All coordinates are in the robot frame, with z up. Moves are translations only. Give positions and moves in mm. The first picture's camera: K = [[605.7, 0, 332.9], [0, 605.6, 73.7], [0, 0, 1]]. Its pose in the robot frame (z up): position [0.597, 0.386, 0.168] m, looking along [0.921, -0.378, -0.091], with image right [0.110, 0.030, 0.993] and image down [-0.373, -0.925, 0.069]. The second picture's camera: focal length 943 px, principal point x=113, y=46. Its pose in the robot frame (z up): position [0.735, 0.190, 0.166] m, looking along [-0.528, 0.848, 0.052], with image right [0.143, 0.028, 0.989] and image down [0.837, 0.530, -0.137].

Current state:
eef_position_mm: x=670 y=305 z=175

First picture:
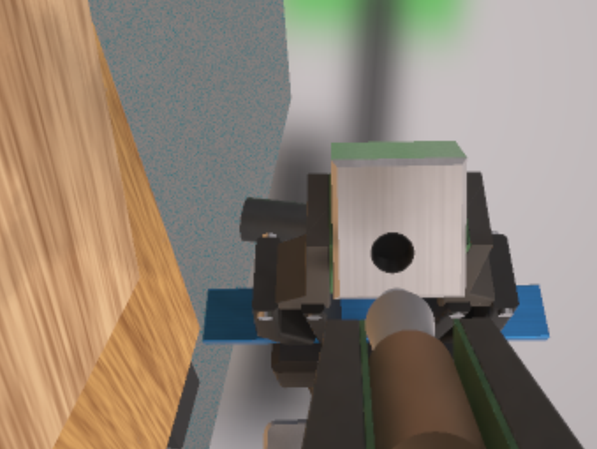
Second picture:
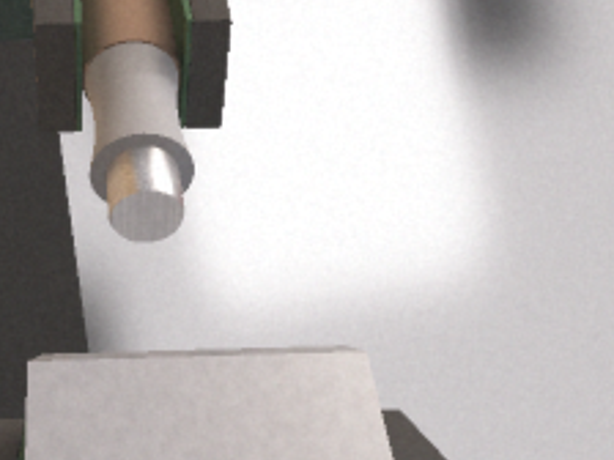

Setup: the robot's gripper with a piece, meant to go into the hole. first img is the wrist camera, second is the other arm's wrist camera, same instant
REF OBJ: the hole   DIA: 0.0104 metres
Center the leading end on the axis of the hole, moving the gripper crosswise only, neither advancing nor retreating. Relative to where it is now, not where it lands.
x=1 y=2 z=1
